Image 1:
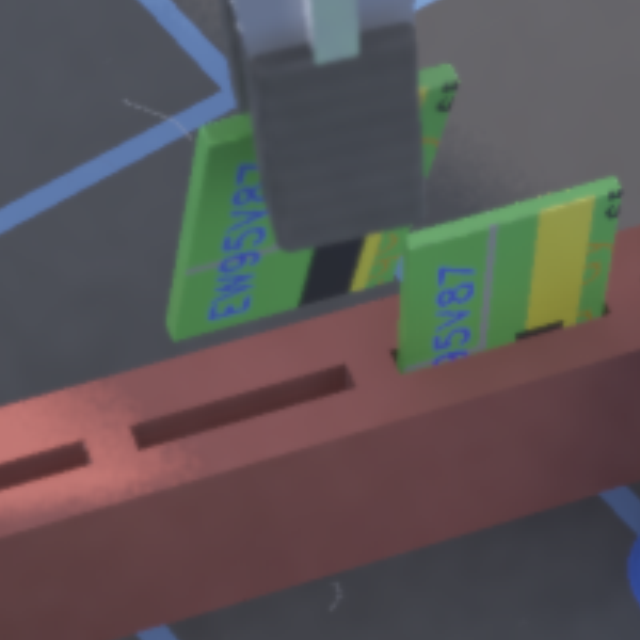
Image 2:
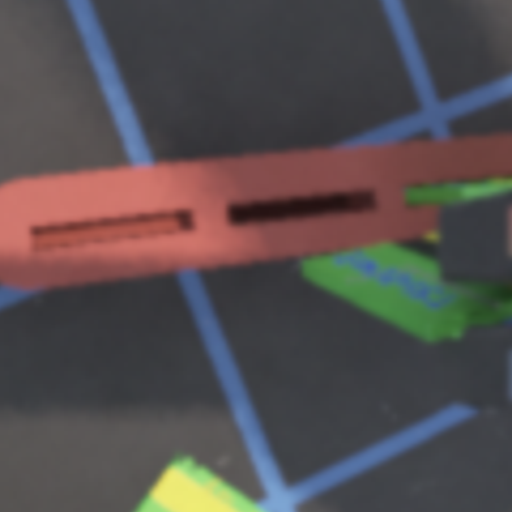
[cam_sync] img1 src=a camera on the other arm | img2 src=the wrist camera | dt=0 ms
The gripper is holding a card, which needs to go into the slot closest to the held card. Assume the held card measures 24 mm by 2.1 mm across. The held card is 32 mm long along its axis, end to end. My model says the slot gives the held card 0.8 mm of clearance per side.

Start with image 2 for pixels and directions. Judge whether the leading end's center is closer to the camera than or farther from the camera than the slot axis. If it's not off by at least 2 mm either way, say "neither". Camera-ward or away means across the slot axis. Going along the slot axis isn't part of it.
Farther

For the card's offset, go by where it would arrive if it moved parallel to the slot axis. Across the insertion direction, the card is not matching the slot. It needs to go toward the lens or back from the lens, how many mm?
Toward the lens, 4 mm.

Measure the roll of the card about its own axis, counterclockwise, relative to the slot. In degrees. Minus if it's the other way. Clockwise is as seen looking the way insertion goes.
3

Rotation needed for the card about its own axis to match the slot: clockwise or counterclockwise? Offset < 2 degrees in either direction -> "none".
Clockwise

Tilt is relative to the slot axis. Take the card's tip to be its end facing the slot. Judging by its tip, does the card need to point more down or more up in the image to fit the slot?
down

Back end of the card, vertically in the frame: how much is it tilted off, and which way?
9°, down

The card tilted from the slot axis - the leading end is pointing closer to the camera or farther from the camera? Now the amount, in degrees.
Closer, 8 degrees

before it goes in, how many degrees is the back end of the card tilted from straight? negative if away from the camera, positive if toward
-8°

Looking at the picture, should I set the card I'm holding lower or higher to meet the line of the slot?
higher

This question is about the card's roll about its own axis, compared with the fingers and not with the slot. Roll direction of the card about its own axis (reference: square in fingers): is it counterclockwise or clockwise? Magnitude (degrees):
Counterclockwise, 12 degrees
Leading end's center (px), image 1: (280, 303)
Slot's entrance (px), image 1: (243, 406)
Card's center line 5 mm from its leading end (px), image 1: (287, 275)
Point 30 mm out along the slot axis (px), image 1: (233, 216)
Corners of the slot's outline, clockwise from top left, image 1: (128, 425), (345, 363), (356, 387), (138, 451)
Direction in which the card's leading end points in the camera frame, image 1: [-0.15, 0.29, 0.94]
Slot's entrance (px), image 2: (303, 207)
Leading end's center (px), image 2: (379, 251)
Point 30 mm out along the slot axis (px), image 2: (376, 207)
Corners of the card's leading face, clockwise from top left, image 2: (301, 260), (450, 229), (450, 243), (303, 275)
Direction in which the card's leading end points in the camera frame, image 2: [-0.39, -0.25, 0.89]
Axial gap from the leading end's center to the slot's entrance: 23 mm
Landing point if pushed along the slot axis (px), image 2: (322, 246)
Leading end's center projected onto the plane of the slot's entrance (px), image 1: (284, 445)

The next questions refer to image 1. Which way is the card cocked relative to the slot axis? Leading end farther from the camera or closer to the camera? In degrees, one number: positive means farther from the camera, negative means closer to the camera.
8

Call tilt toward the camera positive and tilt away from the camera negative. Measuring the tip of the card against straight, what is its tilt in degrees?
-8°
